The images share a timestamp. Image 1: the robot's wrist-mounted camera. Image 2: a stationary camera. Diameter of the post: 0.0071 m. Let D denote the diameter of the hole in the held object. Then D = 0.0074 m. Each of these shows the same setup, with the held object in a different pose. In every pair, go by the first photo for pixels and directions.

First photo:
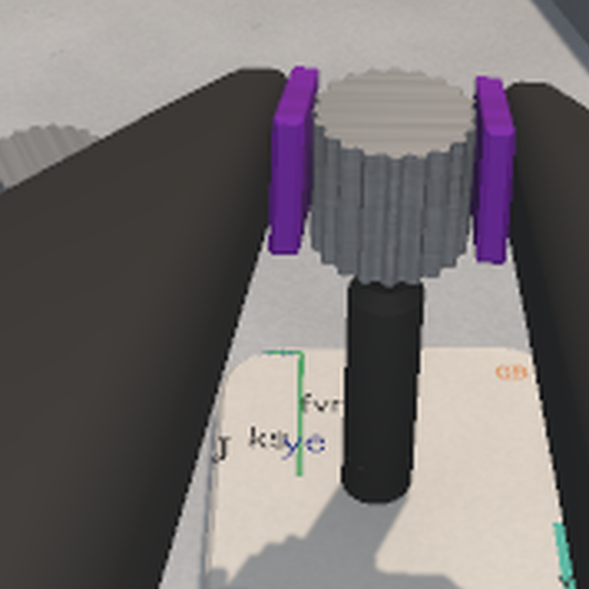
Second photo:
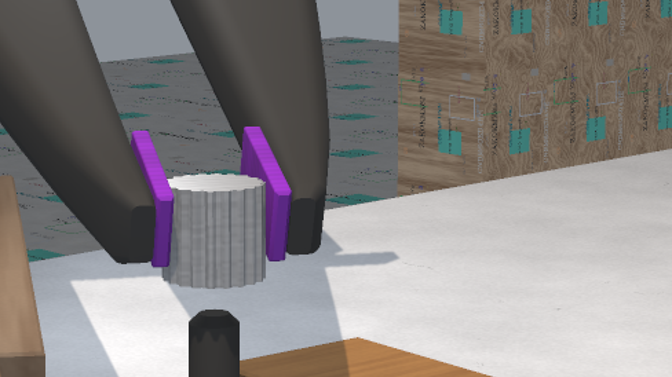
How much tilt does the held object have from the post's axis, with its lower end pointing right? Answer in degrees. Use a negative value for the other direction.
0
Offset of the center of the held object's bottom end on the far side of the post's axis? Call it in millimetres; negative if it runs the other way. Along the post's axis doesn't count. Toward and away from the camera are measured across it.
0.0
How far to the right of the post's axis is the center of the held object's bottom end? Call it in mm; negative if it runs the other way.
0.0
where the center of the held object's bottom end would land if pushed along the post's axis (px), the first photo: (387, 278)

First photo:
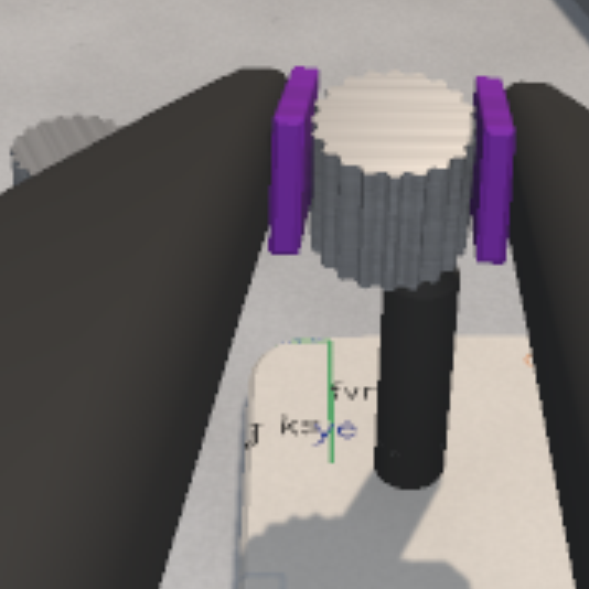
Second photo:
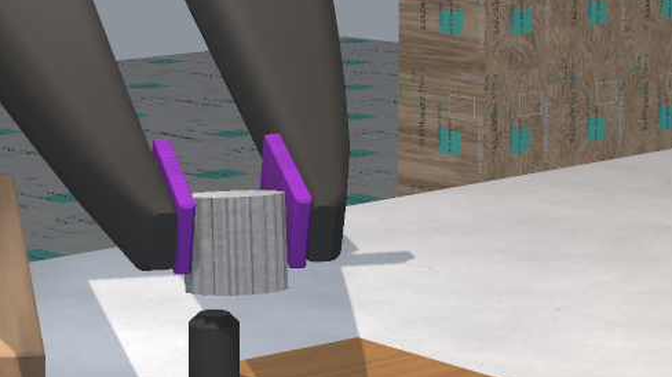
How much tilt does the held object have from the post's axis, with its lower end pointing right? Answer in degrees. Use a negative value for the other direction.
0
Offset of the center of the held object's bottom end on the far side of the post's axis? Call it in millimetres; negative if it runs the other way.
0.0
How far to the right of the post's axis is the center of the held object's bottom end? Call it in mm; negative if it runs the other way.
-3.2
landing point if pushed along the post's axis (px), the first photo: (387, 261)

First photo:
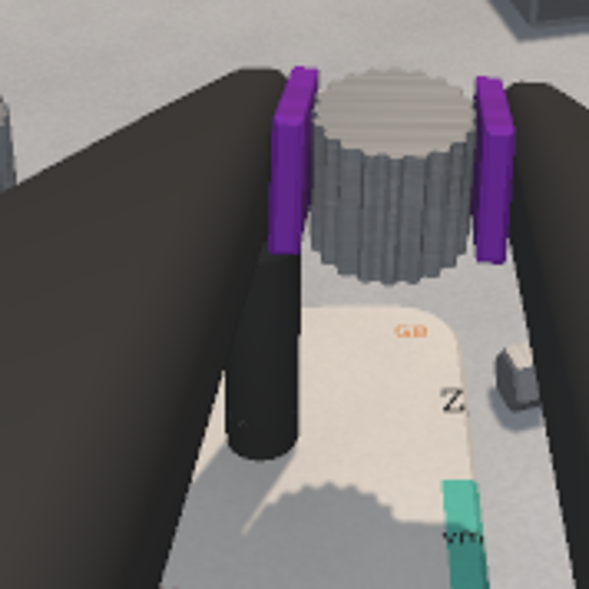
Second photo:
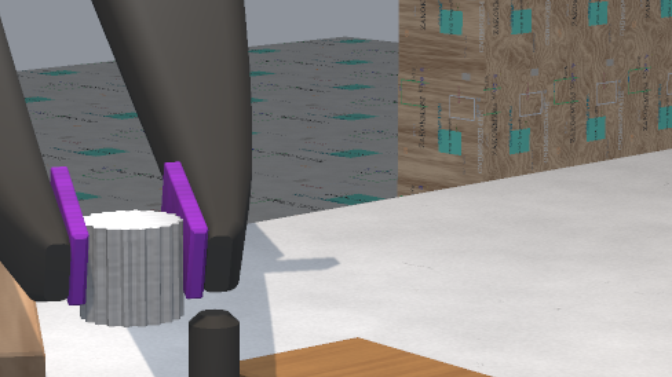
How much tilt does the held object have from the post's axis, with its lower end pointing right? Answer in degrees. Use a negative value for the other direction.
0
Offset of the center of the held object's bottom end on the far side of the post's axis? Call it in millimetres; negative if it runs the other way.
-1.3
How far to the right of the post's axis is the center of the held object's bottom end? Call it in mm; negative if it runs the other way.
+11.3
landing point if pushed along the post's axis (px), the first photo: (389, 237)

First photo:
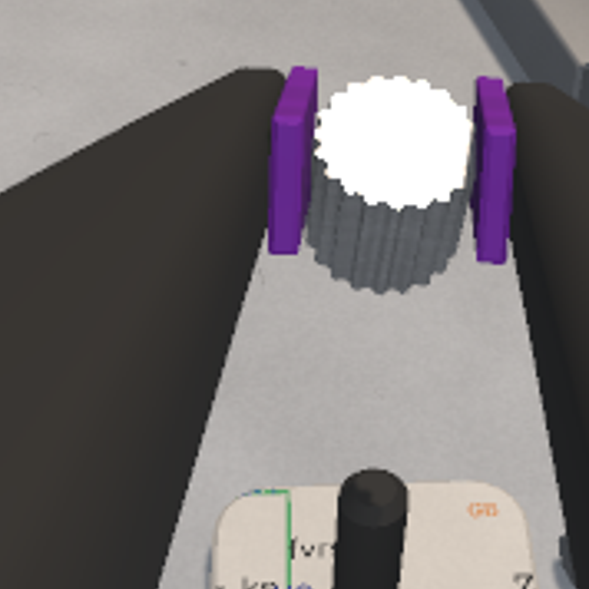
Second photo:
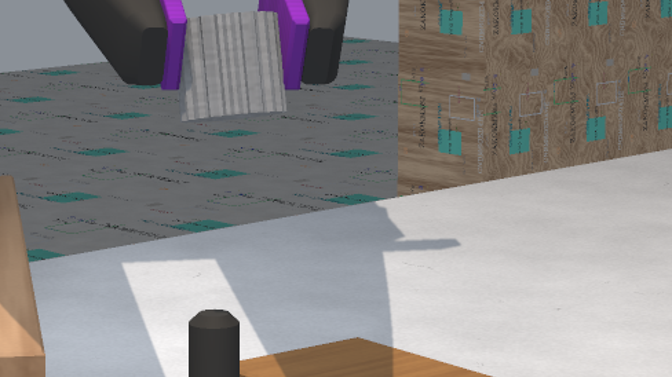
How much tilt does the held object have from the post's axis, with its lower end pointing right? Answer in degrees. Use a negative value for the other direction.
-3
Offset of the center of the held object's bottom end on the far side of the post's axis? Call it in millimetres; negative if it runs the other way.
+7.4
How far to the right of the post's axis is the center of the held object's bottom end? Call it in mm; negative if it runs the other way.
-1.5
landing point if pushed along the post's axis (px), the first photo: (364, 428)

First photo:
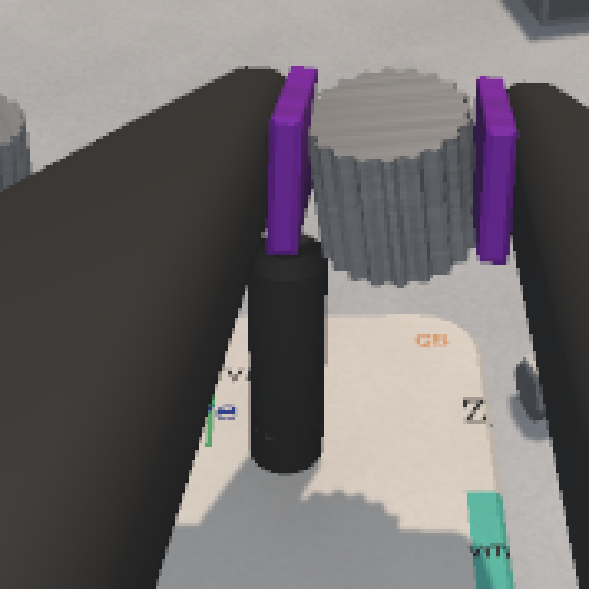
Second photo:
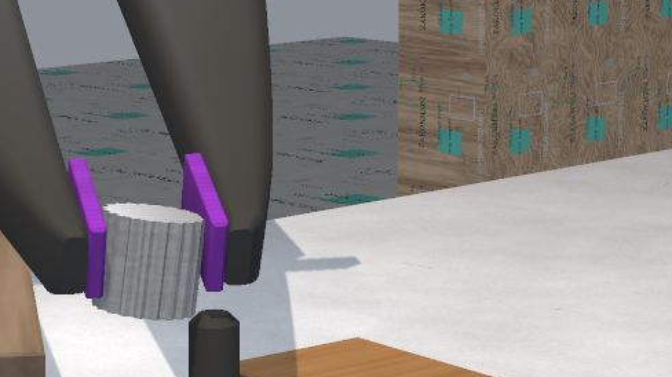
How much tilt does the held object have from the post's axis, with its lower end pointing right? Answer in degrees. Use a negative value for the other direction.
+7
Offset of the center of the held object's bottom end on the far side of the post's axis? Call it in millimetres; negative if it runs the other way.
0.0
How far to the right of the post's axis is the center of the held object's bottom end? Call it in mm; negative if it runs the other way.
+9.9
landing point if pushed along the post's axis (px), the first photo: (399, 246)

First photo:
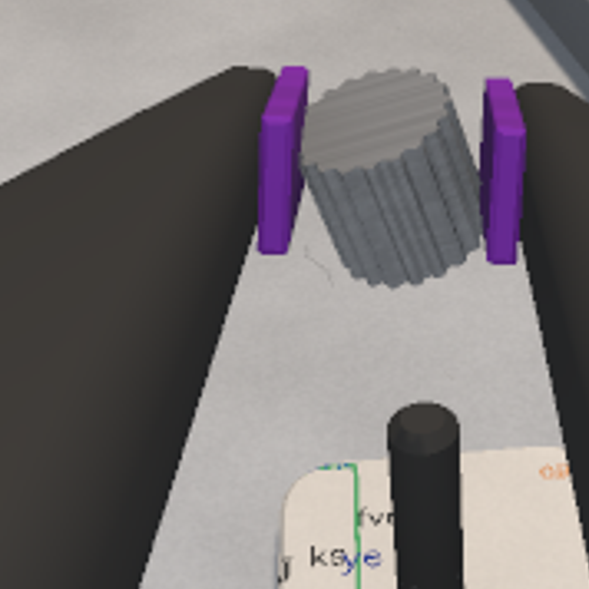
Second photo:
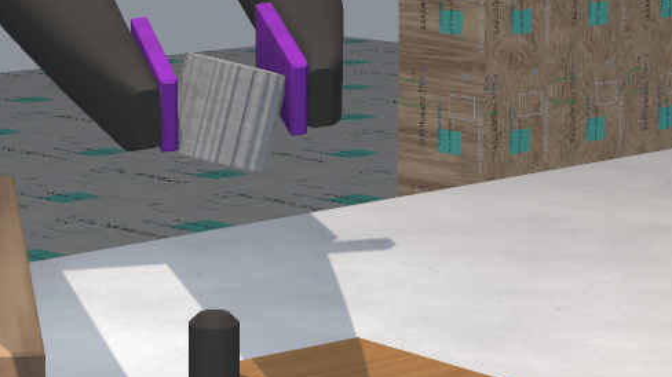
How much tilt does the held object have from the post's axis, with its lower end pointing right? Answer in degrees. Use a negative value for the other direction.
+15
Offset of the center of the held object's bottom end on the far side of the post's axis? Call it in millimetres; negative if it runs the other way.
+1.4
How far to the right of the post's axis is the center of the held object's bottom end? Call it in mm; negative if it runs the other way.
+0.2
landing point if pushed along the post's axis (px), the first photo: (424, 407)
